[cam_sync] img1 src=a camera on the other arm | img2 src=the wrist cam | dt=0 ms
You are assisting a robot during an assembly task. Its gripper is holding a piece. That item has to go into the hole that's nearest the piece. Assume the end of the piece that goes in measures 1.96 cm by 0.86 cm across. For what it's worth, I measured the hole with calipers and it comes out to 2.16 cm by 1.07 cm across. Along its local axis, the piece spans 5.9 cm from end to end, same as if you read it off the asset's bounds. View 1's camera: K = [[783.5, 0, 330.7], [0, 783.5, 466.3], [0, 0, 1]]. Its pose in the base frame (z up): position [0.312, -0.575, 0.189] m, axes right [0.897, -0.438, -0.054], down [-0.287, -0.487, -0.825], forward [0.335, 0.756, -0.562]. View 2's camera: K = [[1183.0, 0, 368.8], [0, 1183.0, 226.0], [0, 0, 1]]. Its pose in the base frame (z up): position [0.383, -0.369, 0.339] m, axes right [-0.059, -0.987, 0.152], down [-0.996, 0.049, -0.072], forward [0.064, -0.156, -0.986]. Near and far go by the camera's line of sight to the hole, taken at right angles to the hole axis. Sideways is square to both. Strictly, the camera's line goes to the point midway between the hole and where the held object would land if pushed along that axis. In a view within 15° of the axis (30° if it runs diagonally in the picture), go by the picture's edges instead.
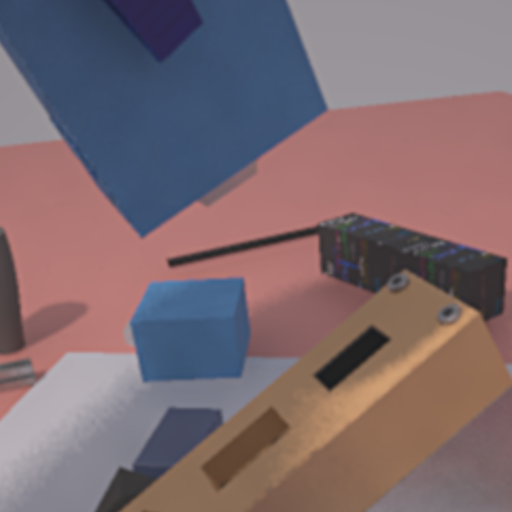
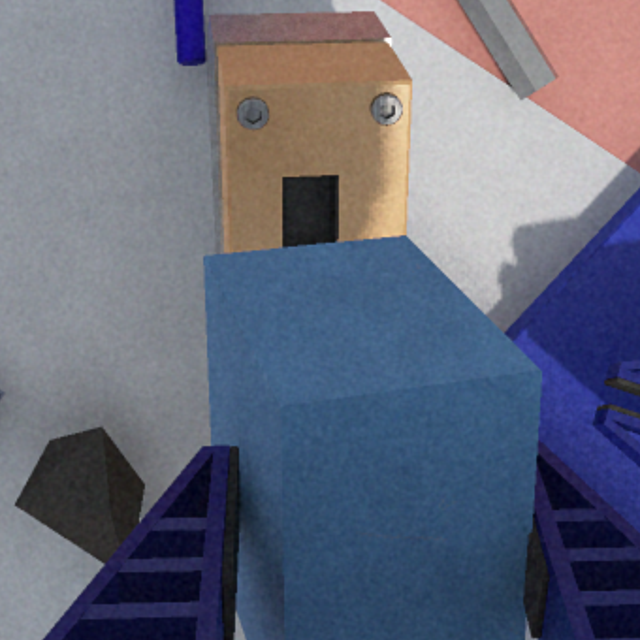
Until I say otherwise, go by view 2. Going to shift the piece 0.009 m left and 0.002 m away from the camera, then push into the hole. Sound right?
Not yet. That move goes the wrong way. Tilt the piece's rear end 9 degrees left and 4 degrees away from the camera, pivoting on its tip. Shift the piece 0.009 m right and 0.002 m away from the camera. Then slide it straight in.
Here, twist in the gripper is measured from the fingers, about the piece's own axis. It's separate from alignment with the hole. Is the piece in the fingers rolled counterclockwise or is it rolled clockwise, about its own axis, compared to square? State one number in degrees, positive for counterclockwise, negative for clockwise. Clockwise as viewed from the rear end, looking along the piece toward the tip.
+1
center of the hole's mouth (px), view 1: [351, 357]
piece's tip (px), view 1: [226, 186]
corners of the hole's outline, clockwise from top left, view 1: [314, 374], [371, 326], [389, 339], [330, 390]
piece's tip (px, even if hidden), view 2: [294, 368]
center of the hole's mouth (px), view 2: [310, 225]
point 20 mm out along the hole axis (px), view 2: [322, 268]
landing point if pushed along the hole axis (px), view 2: [265, 227]
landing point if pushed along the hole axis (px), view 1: [337, 344]
